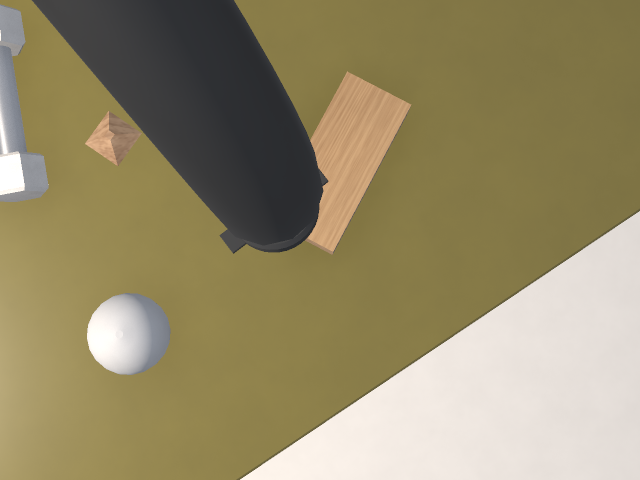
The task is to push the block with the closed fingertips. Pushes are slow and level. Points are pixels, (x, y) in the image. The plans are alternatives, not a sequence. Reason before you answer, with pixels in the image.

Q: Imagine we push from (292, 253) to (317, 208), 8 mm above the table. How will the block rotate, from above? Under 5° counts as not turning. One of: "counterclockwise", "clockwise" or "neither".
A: Center of mass: (339, 164)
The line of the push goes through the center of mass.
That leaves almost no lever to turn it.
Answer: neither

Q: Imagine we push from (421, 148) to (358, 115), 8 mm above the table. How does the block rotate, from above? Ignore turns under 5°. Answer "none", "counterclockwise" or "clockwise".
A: Center of mass: (339, 164)
Looking along the push, its line passes 50 mm right of the center of mass.
Pushing on the right turns it counterclockwise.
Answer: counterclockwise

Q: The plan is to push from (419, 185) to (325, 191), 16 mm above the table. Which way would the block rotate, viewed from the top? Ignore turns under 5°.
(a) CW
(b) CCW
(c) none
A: Center of mass: (339, 164)
Looking along the push, its line passes 23 mm left of the center of mass.
Pushing on the left turns it clockwise.
Answer: a

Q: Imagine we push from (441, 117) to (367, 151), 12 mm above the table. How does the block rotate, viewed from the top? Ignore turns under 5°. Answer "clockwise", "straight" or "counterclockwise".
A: Center of mass: (339, 164)
Looking along the push, its line passes 1 mm right of the center of mass.
The fingertip meets that side 53° from head-on, so it slides along it, and the force ends up right of the center of mass.
That turns it counterclockwise.
Answer: counterclockwise

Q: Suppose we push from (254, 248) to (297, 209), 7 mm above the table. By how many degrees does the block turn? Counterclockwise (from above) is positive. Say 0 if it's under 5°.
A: Center of mass: (339, 164)
Looking along the push, its line passes 3 mm right of the center of mass.
That leaves almost no lever to turn it.
Answer: 0

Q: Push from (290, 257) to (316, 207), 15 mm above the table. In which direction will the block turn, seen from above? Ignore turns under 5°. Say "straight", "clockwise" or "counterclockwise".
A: Center of mass: (339, 164)
The line of the push goes through the center of mass.
That leaves almost no lever to turn it.
Answer: straight
